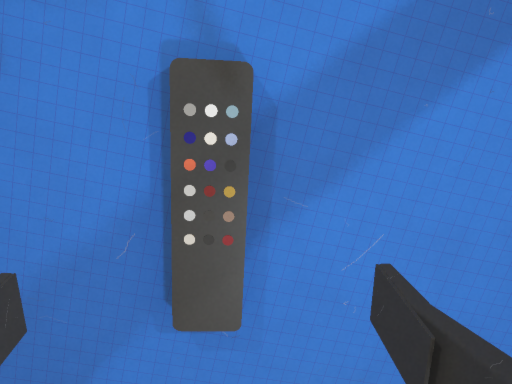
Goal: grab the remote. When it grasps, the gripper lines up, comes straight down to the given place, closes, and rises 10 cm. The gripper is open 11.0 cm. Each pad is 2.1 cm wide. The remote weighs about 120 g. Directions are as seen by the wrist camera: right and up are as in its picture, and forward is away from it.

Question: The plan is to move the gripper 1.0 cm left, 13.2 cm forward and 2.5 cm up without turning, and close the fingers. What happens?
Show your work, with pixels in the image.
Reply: Open fingertips: (129, 206) and (298, 204)
Their height above the table: 0.4 cm
Way in: clear.
The fingers overlap it by 1.5 cm from their tips.
Width at the pads: 4.6 cm
Once gripped, the pads press on it head-on.
Weight: about 120 g
Center of mass: (210, 204), 0.3 cm horizontally from the middle of where it's gripped
The pads can hold that.
Answer: It's held firmly, and lifts cleanly.
